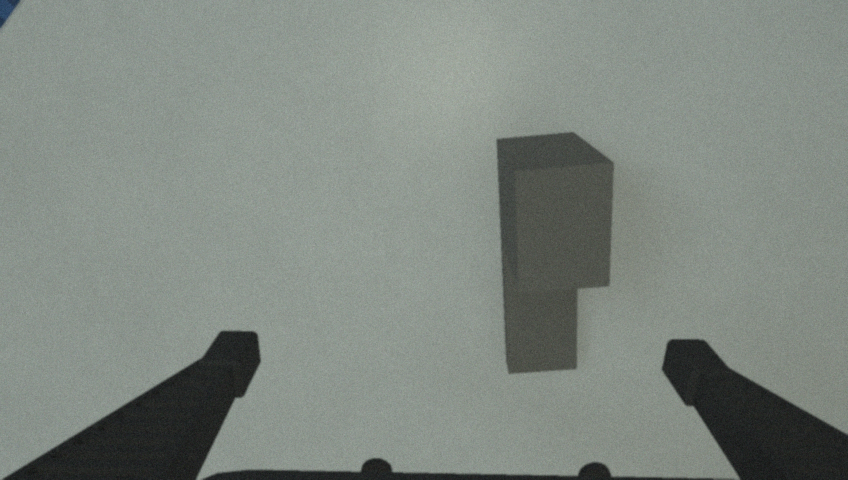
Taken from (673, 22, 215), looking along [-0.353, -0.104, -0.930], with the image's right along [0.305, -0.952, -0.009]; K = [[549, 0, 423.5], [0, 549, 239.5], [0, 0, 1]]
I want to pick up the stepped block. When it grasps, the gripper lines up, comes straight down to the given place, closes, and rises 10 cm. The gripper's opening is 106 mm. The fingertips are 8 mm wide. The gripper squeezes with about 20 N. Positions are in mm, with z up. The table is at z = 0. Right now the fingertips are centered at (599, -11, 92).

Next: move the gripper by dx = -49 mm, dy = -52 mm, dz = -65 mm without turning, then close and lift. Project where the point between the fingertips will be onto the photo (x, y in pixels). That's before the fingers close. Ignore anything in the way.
(532, 394)

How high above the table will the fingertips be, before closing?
27 mm

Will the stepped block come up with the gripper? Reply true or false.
false
